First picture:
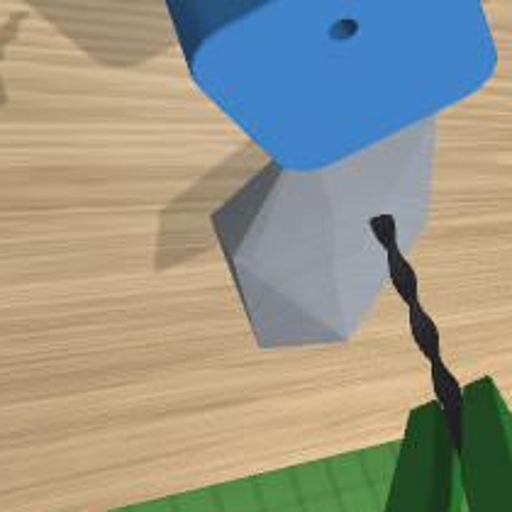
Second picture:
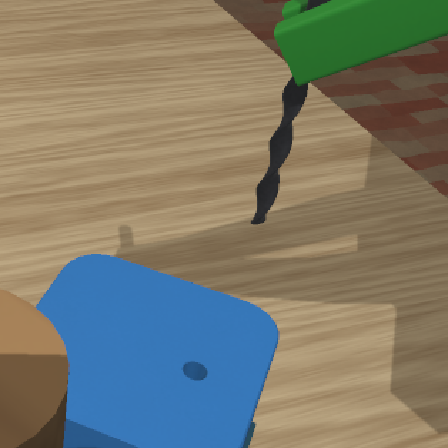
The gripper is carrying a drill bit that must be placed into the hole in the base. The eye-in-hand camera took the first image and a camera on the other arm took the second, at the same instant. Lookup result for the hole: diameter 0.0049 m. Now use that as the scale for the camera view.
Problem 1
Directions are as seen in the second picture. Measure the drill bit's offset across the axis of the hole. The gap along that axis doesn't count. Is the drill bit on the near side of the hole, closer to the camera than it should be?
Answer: No
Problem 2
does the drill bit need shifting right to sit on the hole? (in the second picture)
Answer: no
